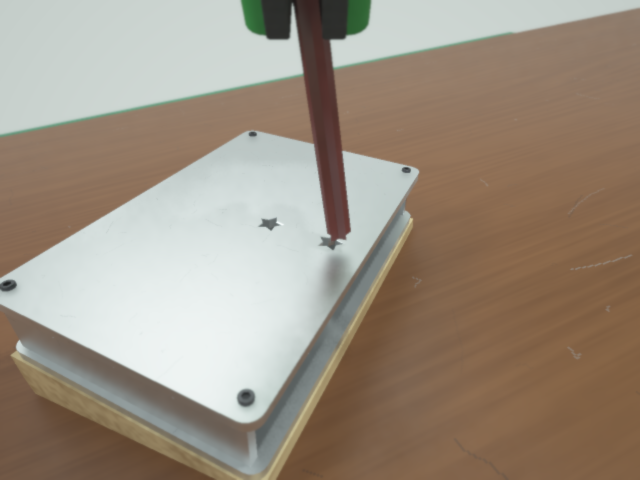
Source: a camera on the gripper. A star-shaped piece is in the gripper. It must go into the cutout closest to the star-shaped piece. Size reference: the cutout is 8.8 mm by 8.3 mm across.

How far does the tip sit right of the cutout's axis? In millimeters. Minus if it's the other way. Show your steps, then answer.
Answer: Tip at [339, 235], cutout at [330, 241]
Gap along the axis ≈ 4.8 mm
Pushed straight in, it lands at [338, 247]
Its miss has a component of 8.3 px right
Scale that way ≈ 2.96 px/mm
Offset = 8.3 / 2.96 = 2.8 mm
Answer: 2.8

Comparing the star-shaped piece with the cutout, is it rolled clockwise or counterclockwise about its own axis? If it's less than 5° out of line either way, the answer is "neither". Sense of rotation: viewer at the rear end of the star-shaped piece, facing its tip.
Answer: counterclockwise

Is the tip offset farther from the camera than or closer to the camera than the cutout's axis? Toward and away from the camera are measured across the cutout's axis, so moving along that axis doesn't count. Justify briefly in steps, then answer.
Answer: Tip at [339, 235], cutout at [330, 241]
Gap along the axis ≈ 4.8 mm
Pushed straight in, it lands at [338, 247]
Its miss has a component of 4.8 px closer to the camera
Scale that way ≈ 1.75 px/mm
Offset = 4.8 / 1.75 = 2.7 mm
Answer: closer

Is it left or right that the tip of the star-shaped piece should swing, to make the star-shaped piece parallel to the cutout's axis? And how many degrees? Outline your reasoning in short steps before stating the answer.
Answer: Tip at [339, 235]
50 mm back along its center line: [318, 78]
If it were straight, that would be at [352, 77]
The difference has a component of 33.1 px left
At about 3.86 px/mm, that's 33.1 / 3.86 = 8.6 mm
Its rear end leans asin(8.6 / 50) = 10° that way, so its tip points right
Answer: left, 10°
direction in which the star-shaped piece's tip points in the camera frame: [0.13, 0.80, 0.59]
